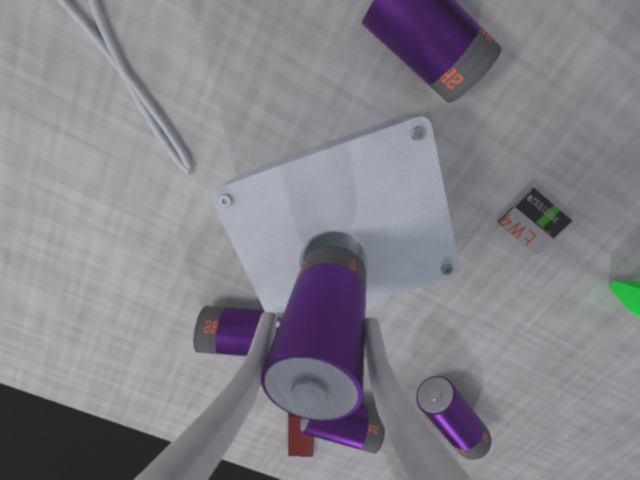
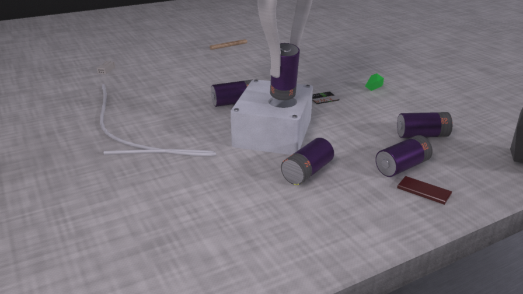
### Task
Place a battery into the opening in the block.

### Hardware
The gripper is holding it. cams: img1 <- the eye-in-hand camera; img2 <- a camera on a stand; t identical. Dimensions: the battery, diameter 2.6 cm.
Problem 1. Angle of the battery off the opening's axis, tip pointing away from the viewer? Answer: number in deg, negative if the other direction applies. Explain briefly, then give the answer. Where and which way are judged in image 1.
Tip at [333, 273]
50 mm back along its center line: [310, 390]
If it were straight, that would be at [342, 373]
The difference has a component of 18.1 px away from the viewer
At about 3.15 px/mm, that's 18.1 / 3.15 = 5.7 mm
Its back end leans asin(5.7 / 50) = 7° that way, so its tip points toward the viewer
Answer: -7
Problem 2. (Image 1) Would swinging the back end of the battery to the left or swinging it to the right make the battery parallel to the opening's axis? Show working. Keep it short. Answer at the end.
Tip at [333, 273]
50 mm back along its center line: [310, 390]
If it were straight, that would be at [342, 373]
The difference has a component of 34.0 px to the left
At about 4.12 px/mm, that's 34.0 / 4.12 = 8.3 mm
Its back end leans asin(8.3 / 50) = 10° that way, so its tip points to the right
Answer: right
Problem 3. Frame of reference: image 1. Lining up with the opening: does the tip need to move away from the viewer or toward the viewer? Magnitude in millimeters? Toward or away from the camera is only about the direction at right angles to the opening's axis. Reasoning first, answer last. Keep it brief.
Image 1: tip at [333, 273], opening at [334, 262]
Image 2: tip at [282, 93], opening at [282, 101]
Let g be the gap along the axis, d the offset away from image 1's camera, and s the offset to the right in image 1
s ≈ -0.6 mm
In image 1 it looks 4.4 mm out along the axis: 0.44 g + 0.9 d = 4.4
In image 2 it looks 8.6 mm out along the axis: 0.91 g - 0.17 d + 0.38 s = 8.6
Solving: g = 9.7 mm, d = 0.1 mm
Answer: toward, 0.1 mm
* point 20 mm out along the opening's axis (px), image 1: [336, 286]
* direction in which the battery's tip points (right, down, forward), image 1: [0.16, -0.46, 0.87]
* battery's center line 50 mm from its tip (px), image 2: [286, 49]
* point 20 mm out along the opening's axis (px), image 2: [283, 83]
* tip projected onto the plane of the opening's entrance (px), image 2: [282, 101]
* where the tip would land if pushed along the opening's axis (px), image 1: [332, 262]
